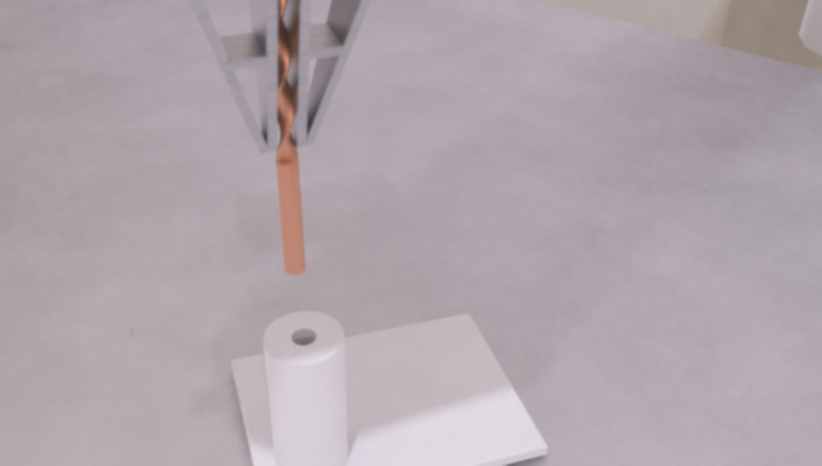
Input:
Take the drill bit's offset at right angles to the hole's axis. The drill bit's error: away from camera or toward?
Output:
Toward the camera.

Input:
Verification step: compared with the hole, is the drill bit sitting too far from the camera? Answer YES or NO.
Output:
NO

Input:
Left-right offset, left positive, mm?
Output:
1.1 mm
